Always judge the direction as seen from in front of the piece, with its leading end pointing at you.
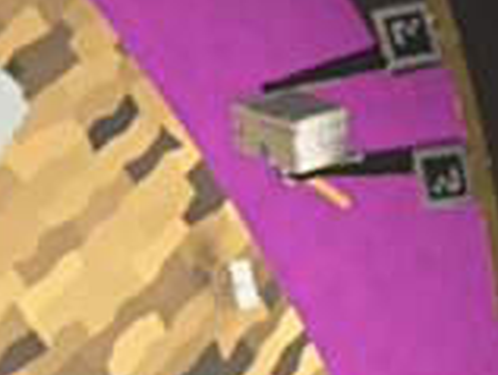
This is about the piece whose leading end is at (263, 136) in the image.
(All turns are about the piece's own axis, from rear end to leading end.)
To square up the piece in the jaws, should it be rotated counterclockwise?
yes

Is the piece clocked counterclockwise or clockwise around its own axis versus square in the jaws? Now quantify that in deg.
clockwise, 19 deg
